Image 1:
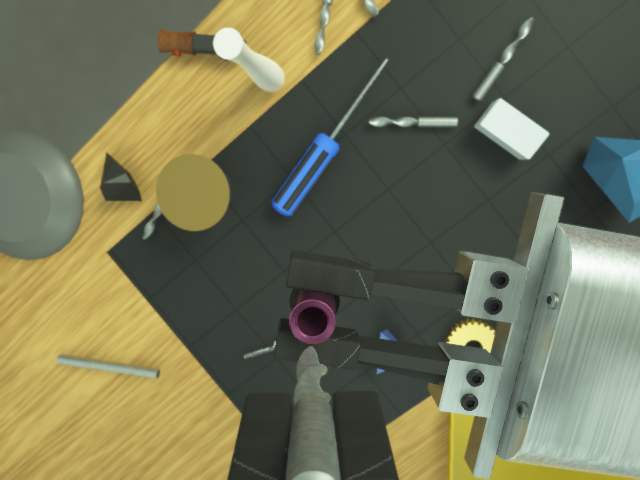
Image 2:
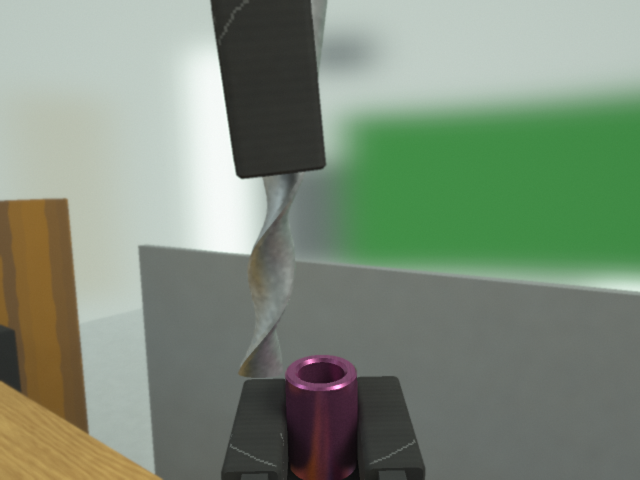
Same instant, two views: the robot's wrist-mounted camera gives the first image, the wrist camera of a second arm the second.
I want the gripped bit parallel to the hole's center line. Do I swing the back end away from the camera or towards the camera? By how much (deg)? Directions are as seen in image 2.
1° away
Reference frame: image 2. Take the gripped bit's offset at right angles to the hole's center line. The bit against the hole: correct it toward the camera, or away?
away
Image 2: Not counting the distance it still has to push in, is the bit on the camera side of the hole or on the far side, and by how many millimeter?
On the camera side, 1.0 mm.
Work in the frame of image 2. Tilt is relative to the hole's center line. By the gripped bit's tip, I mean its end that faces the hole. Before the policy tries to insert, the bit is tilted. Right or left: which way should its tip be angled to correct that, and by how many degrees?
Right, 8 degrees
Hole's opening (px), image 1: (312, 322)
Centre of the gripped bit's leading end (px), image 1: (311, 360)
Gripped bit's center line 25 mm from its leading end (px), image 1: (312, 390)
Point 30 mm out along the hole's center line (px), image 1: (307, 369)
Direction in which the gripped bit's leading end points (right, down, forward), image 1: [-0.02, -0.03, 1.00]
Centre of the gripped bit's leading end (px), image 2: (260, 372)
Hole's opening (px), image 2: (321, 370)
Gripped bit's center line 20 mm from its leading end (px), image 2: (272, 264)
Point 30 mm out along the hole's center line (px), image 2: (317, 205)
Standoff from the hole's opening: 0.7 mm
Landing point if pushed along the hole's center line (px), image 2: (261, 376)
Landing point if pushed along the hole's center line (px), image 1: (311, 359)
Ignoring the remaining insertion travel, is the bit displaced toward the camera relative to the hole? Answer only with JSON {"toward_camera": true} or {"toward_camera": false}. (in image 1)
{"toward_camera": false}
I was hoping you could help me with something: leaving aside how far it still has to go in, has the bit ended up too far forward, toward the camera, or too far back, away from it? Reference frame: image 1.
back
